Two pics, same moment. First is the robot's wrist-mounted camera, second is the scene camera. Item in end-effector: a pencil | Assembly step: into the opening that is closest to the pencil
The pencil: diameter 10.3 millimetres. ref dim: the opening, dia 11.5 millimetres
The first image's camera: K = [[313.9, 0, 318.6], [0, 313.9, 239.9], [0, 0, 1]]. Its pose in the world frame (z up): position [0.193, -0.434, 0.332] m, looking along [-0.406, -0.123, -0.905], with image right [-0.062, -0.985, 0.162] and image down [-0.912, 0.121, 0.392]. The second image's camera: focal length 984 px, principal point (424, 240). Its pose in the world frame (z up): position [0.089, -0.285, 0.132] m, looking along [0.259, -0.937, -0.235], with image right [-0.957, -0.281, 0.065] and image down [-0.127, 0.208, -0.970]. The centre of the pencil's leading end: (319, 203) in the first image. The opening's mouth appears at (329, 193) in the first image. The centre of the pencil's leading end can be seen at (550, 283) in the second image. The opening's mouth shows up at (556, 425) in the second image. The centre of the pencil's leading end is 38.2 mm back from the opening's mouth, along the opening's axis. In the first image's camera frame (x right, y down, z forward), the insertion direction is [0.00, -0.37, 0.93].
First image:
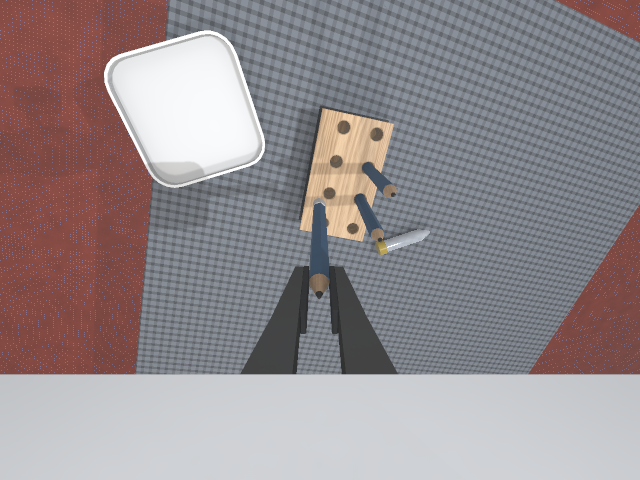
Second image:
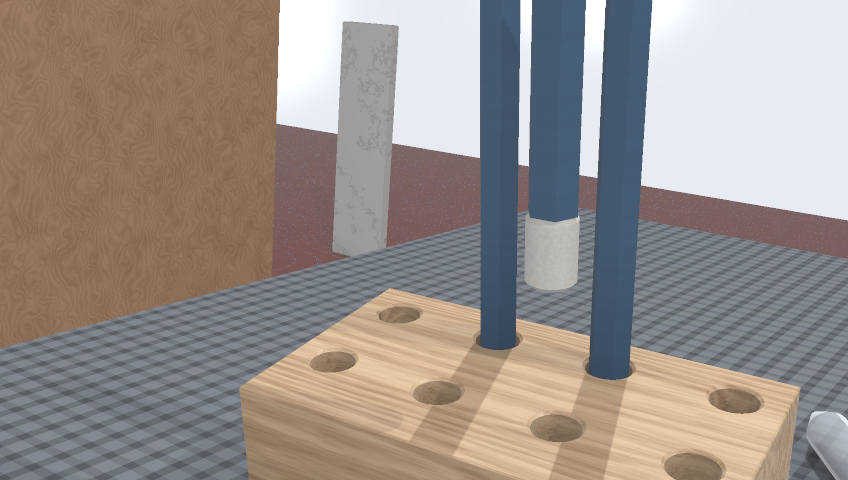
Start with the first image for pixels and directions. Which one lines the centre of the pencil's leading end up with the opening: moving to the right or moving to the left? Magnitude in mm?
right, 9.8 mm

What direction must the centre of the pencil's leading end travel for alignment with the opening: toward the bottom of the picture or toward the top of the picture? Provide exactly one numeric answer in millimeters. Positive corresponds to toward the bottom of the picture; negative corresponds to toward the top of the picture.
0.0

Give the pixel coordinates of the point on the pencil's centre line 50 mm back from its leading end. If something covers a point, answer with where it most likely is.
(319, 222)

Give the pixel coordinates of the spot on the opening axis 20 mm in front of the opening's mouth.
(330, 198)

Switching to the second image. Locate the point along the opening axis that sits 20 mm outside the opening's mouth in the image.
(559, 344)

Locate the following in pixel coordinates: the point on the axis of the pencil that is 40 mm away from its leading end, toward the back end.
(556, 81)

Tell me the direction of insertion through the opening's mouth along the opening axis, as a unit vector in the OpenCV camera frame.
[0.02, 0.93, 0.37]

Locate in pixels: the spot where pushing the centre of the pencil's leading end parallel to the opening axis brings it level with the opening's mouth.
(545, 449)

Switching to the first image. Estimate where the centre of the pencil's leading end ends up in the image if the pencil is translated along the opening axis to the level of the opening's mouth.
(319, 193)

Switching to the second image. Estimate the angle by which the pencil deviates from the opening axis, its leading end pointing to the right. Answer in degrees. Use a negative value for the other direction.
0
